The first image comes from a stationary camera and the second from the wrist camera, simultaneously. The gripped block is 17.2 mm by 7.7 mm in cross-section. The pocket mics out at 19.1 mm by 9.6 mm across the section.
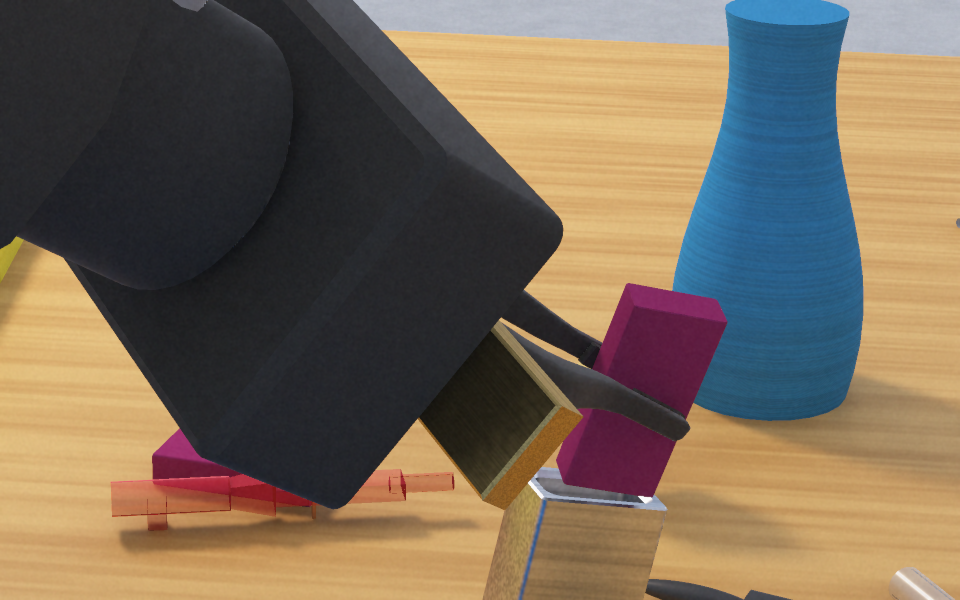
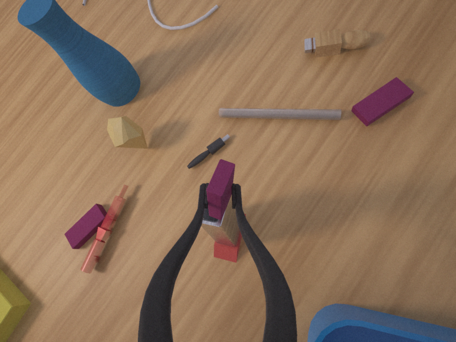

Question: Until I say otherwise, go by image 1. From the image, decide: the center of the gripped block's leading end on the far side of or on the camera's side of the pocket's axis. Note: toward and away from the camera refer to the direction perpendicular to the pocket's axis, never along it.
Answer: camera's side

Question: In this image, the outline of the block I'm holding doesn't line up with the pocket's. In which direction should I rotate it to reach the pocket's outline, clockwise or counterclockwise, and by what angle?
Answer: Counterclockwise, 5°.

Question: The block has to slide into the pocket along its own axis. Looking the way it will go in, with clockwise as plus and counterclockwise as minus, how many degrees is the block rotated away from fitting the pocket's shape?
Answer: +5°

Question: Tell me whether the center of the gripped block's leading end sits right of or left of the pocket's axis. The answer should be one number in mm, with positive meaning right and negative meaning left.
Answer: 1.8

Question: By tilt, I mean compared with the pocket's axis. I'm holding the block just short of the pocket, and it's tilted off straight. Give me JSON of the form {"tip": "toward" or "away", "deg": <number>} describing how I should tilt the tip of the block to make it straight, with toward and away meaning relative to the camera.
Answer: {"tip": "toward", "deg": 12}

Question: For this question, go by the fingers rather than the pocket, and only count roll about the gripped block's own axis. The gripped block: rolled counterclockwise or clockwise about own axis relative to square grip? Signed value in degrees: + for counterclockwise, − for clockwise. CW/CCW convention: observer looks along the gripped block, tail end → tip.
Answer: -21

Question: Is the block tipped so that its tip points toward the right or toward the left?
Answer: Its tip points toward the left.

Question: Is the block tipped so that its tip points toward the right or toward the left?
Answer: Its tip points toward the left.
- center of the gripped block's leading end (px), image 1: (604, 478)
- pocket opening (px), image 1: (591, 486)
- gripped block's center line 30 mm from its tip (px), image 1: (661, 339)
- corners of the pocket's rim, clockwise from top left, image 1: (533, 471), (629, 479), (649, 501), (552, 493)
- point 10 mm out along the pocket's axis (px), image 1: (604, 434)
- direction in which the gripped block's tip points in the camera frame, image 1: [-0.30, 0.83, 0.48]
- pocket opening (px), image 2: (214, 204)
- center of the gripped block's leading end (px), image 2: (220, 204)
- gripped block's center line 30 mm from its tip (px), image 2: (221, 183)
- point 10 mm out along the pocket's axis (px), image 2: (209, 197)
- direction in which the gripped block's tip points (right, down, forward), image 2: [-0.03, 0.45, 0.89]
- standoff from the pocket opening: 3.7 mm
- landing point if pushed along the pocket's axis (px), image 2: (222, 206)
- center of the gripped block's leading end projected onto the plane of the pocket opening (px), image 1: (599, 497)
